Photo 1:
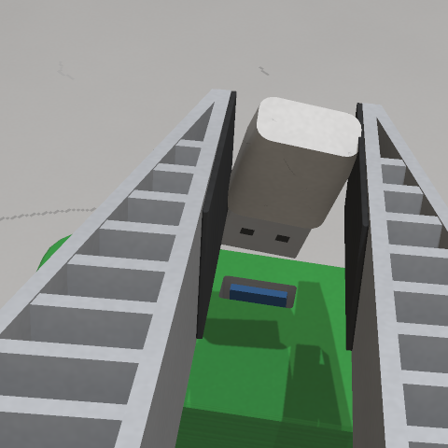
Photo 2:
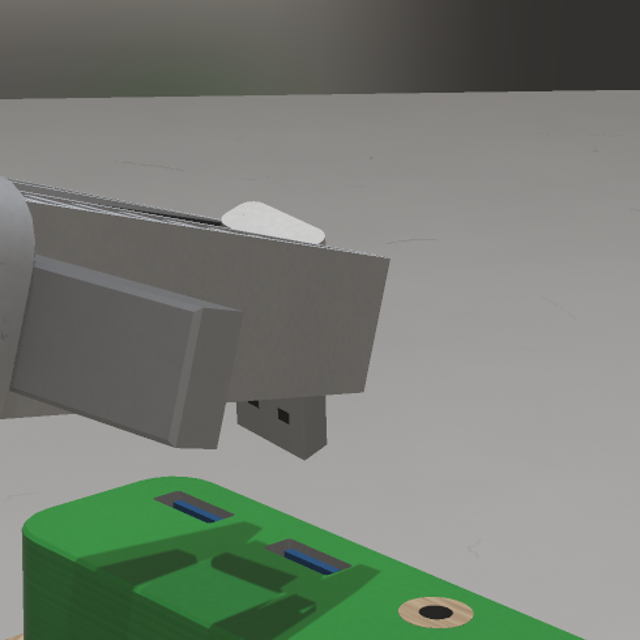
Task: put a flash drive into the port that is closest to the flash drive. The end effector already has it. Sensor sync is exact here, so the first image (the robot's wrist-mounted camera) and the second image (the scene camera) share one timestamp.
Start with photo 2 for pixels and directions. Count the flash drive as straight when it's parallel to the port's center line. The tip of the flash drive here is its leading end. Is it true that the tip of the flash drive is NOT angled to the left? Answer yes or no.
yes
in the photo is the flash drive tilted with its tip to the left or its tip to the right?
right
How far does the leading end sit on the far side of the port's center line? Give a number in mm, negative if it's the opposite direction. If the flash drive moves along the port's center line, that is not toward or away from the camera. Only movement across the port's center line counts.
-3.6
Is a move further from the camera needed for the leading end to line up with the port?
yes
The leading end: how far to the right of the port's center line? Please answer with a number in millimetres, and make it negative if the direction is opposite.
-3.6
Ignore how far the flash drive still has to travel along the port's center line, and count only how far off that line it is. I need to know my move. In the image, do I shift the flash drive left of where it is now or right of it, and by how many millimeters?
Right of it, 3.6 mm
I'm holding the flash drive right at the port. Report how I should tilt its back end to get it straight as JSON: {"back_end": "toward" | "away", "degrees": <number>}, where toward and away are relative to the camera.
{"back_end": "away", "degrees": 18}
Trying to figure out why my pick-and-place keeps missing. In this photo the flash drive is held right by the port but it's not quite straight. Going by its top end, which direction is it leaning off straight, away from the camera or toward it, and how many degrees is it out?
Toward the camera, 18°
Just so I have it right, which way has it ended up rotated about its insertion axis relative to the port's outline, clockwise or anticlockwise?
Anticlockwise
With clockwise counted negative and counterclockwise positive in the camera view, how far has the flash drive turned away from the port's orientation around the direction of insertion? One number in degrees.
+5°
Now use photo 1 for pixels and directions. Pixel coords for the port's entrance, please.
(258, 291)
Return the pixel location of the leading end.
(258, 238)
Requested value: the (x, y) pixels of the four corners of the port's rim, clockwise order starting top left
(224, 275), (297, 286), (292, 308), (218, 297)
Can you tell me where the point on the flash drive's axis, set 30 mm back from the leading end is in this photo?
(306, 134)
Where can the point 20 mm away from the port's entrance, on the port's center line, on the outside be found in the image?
(263, 207)
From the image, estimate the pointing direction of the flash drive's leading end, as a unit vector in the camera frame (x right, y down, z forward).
[-0.28, 0.50, 0.82]
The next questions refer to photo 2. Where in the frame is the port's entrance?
(307, 556)
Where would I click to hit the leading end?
(281, 435)
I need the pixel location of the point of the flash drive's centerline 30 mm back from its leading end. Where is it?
(273, 240)
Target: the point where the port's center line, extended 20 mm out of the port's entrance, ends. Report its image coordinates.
(309, 413)
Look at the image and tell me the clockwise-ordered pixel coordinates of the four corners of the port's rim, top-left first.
(262, 547), (289, 538), (353, 565), (326, 575)
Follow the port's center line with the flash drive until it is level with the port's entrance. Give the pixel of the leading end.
(280, 566)
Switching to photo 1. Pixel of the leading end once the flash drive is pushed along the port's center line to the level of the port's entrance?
(253, 315)
